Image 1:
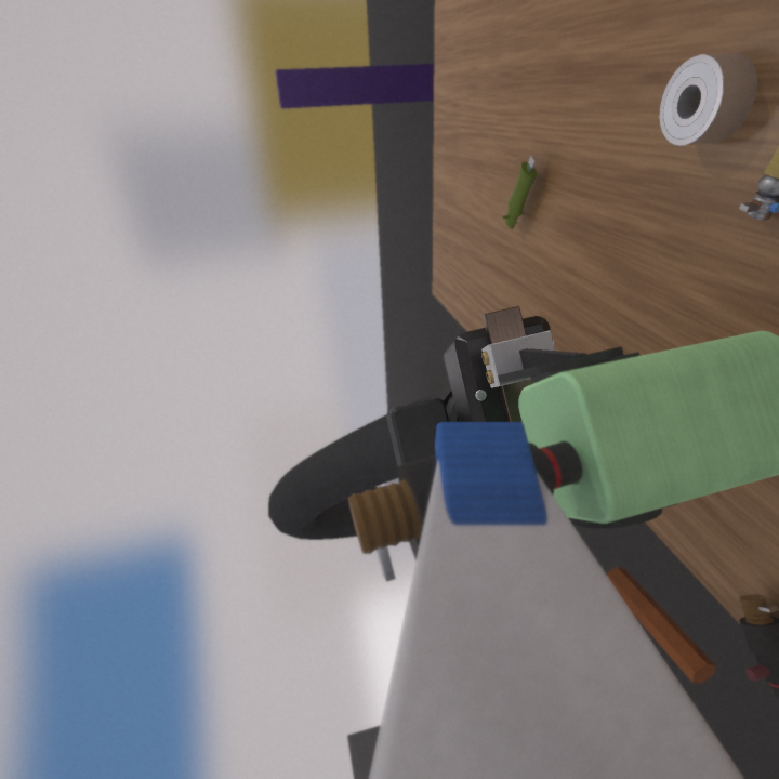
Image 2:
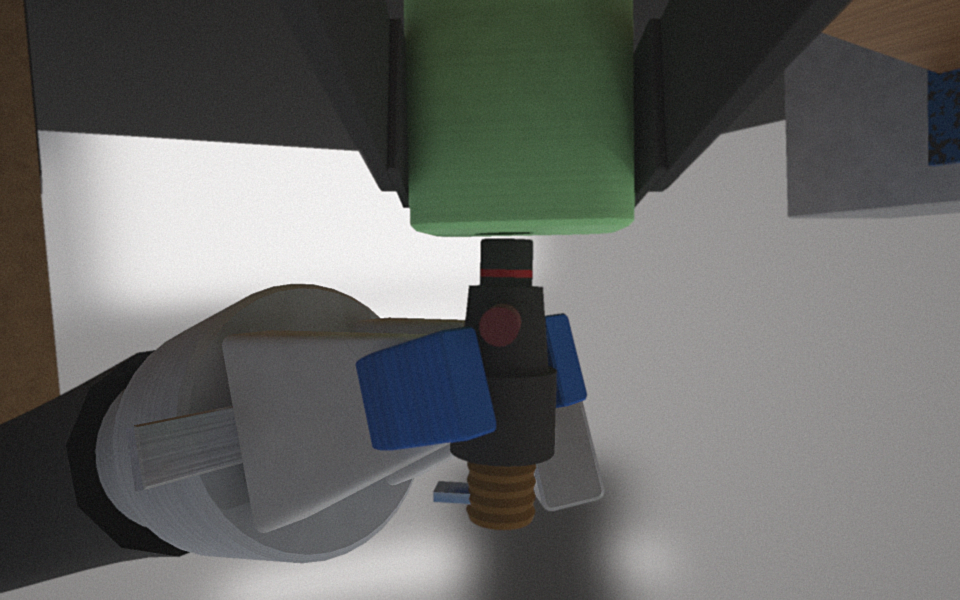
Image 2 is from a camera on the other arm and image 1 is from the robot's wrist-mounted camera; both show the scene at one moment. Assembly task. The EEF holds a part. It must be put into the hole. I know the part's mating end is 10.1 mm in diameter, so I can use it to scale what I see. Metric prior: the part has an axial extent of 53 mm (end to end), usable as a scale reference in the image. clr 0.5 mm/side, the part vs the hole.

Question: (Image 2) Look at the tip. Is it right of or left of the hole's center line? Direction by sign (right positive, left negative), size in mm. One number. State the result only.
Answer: 0.6

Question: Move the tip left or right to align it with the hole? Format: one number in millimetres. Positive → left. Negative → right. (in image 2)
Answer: 0.6

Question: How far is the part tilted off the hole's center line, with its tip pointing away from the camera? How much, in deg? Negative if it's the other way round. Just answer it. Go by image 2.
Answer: 0

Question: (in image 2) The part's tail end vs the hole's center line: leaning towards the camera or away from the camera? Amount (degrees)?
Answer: 0 degrees

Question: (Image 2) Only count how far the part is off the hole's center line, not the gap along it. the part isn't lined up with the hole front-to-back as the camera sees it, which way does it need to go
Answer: forward, toward the camera
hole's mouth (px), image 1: [568, 462]
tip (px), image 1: [570, 461]
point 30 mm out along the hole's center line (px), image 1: [454, 491]
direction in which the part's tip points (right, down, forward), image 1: [0.95, -0.24, 0.18]
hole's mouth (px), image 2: [503, 233]
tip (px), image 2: [506, 239]
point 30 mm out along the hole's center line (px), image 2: [506, 394]
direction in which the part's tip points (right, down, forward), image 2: [0.02, -1.00, -0.05]
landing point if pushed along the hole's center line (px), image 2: [506, 234]
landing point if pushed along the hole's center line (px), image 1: [573, 460]

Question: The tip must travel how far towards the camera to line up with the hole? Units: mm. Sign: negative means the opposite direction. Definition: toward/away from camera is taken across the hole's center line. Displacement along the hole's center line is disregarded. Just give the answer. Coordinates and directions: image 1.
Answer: -2.5

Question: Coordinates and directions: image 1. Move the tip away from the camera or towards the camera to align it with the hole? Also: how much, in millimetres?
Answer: 2.5 mm away
